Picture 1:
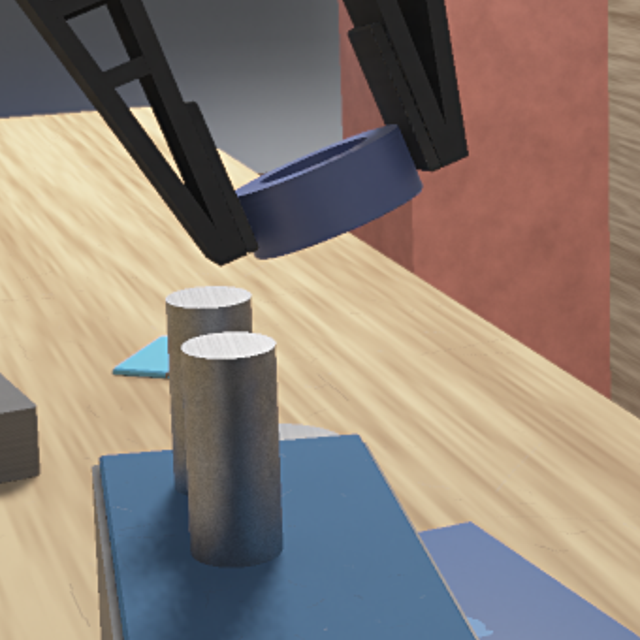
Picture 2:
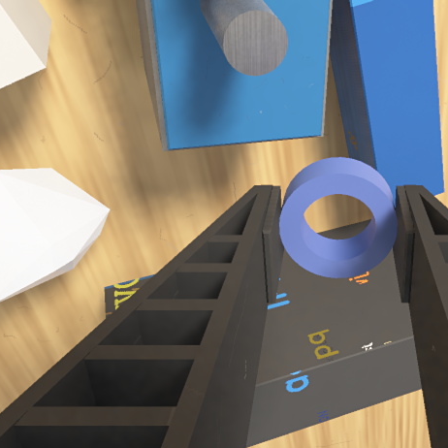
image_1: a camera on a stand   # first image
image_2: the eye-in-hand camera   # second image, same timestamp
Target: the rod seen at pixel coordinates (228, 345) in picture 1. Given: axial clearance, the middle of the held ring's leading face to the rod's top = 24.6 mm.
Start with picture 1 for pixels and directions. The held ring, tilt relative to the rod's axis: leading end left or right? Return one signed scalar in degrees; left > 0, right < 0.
-21
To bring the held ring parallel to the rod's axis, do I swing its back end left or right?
Right
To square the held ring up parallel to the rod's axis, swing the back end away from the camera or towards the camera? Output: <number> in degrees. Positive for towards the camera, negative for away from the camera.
6
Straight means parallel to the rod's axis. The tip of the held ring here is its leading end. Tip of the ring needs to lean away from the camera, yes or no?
Yes
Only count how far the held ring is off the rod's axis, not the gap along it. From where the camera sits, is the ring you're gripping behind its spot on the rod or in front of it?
In front
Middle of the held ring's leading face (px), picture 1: (339, 223)
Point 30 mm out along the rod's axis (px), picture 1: (220, 153)
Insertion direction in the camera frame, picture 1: [0.03, 0.99, 0.17]
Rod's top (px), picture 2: (256, 44)
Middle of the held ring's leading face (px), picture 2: (338, 208)
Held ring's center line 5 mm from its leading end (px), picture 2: (338, 218)
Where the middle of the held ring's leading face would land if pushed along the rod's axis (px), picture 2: (306, 156)
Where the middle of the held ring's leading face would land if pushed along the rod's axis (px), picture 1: (345, 395)
